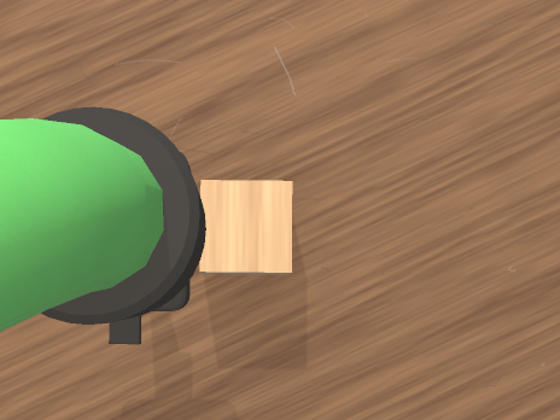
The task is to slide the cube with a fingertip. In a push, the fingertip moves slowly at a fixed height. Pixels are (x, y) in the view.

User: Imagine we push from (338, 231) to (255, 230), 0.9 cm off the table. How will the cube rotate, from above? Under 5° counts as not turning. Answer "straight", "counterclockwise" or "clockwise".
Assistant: straight
